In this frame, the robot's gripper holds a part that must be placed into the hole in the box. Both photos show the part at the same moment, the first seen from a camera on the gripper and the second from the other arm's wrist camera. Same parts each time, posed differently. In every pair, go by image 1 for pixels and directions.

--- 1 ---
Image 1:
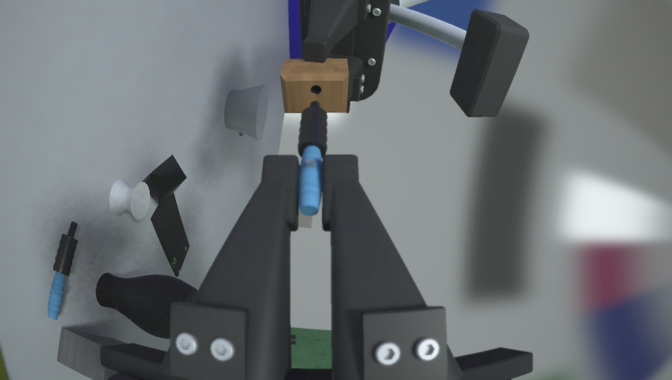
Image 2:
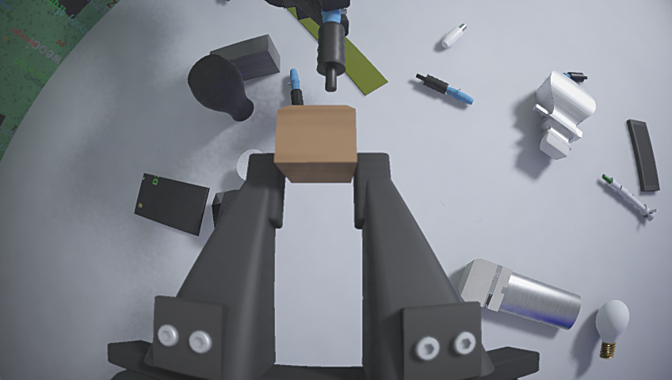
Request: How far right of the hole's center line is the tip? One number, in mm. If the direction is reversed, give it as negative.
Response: 0.0
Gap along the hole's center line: 10.5 mm

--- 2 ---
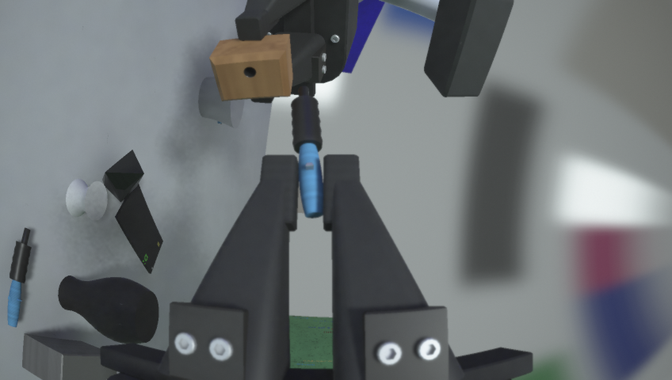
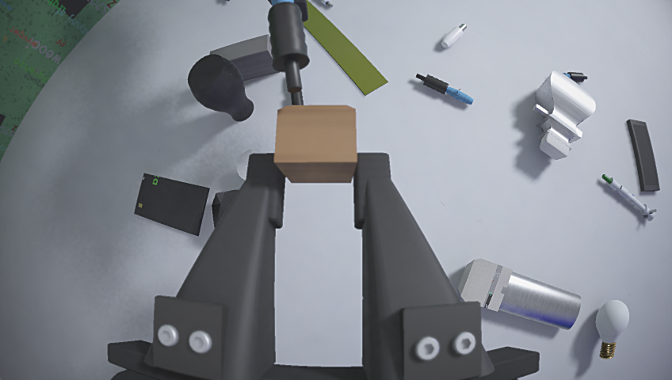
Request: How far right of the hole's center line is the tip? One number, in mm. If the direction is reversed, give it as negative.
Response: 19.6
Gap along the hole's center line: 0.5 mm

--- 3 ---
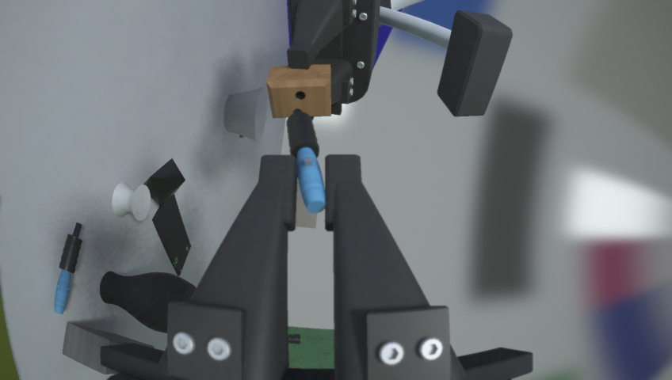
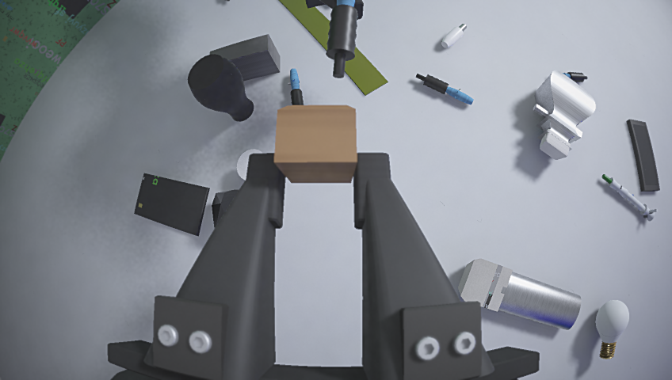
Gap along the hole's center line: 15.3 mm

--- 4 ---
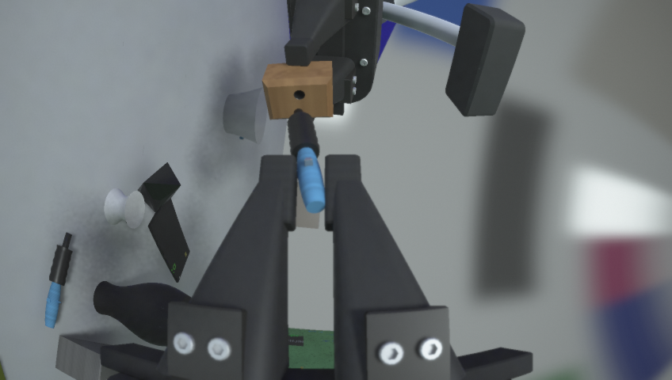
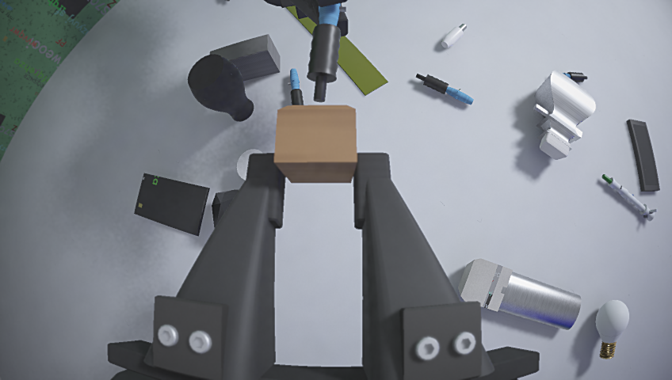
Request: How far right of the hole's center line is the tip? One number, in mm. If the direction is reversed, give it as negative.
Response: 0.6
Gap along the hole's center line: 6.8 mm

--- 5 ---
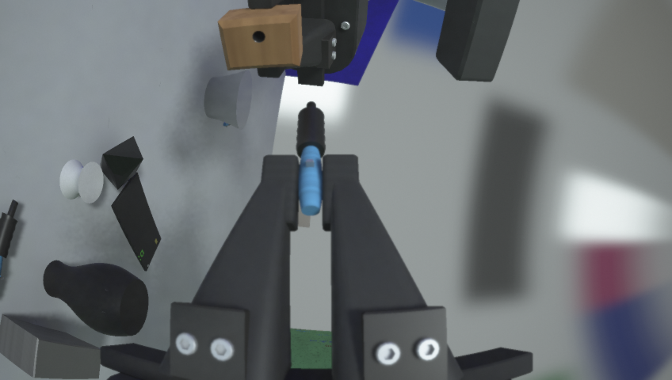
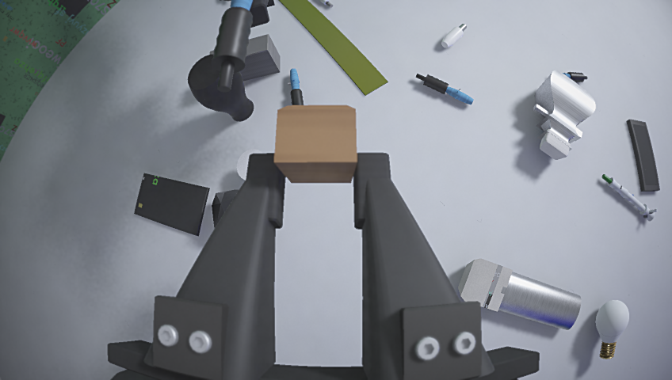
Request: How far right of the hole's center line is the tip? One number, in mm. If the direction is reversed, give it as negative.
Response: 23.9
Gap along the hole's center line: 2.8 mm
